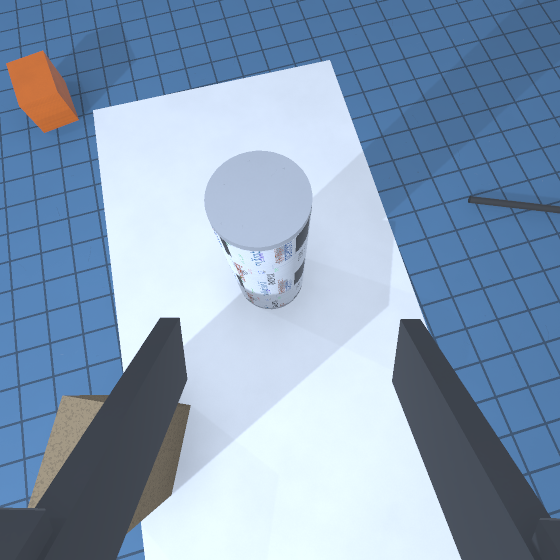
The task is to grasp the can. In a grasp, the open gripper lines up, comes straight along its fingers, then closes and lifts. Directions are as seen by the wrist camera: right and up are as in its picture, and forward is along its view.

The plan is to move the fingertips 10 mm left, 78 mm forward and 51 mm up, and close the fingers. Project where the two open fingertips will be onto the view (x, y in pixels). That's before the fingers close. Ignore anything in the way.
(203, 223) and (329, 223)

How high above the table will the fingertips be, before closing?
118 mm

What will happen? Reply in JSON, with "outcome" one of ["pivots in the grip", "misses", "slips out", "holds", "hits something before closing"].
{"outcome": "holds"}

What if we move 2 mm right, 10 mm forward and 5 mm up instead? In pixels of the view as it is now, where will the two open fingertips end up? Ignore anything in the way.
(199, 328) and (393, 329)

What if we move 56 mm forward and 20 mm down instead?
(215, 368) and (357, 369)

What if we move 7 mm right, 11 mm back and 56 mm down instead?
(197, 550) and (429, 556)

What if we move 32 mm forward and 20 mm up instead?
(205, 284) and (370, 284)

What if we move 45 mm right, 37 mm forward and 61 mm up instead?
(316, 183) and (476, 183)

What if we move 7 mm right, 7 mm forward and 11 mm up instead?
(210, 310) and (408, 311)

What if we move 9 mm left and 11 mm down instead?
(157, 380) and (366, 382)
